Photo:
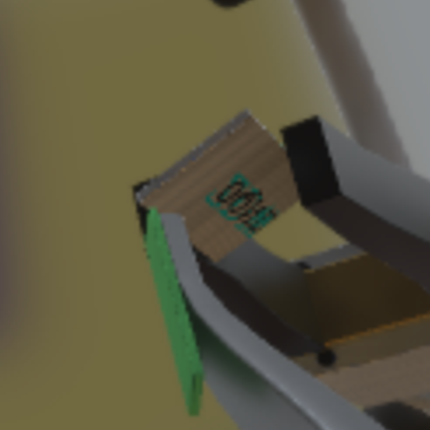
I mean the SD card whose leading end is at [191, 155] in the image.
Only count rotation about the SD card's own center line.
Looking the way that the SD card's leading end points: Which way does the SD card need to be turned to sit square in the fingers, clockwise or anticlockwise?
anticlockwise

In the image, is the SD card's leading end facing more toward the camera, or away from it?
toward
